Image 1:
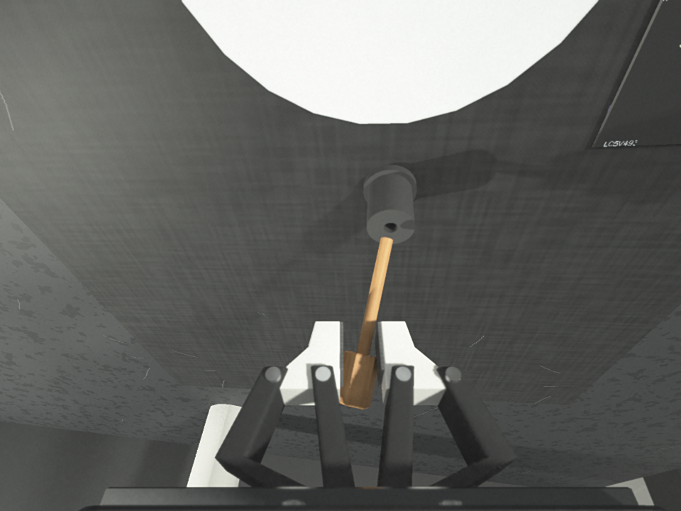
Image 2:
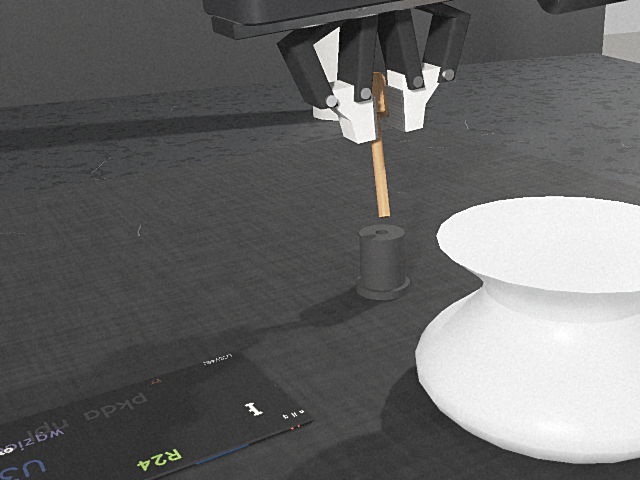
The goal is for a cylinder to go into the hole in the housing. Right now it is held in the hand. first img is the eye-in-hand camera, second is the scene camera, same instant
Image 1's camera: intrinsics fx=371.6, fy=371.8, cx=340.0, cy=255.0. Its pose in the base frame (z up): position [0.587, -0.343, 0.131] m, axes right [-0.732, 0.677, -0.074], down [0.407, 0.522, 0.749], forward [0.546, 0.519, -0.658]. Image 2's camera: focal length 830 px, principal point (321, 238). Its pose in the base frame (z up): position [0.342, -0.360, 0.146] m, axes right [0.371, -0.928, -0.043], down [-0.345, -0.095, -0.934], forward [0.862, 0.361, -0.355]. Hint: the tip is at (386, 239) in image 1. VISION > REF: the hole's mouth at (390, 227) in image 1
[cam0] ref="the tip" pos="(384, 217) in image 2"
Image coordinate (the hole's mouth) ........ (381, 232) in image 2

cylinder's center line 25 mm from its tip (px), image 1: (373, 303)
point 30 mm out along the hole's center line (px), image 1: (391, 289)
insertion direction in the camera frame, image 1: [0.07, -0.75, 0.66]
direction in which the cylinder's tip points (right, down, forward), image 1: [0.23, -0.95, 0.21]
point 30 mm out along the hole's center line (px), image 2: (380, 162)
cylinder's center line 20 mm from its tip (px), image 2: (379, 169)
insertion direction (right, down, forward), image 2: [0.04, 0.93, 0.36]
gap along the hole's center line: 6.3 mm
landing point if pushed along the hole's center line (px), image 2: (384, 231)
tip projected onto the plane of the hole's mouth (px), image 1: (386, 227)
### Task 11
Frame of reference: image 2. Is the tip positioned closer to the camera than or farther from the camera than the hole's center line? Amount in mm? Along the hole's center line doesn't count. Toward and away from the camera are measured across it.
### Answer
0.8 mm farther
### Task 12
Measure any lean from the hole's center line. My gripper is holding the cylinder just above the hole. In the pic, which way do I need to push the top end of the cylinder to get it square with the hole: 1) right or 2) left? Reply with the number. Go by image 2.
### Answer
1
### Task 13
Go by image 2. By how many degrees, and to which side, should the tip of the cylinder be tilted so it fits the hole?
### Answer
5° to the left
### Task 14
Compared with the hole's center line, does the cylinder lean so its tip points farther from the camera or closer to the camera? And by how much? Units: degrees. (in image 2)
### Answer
29° closer
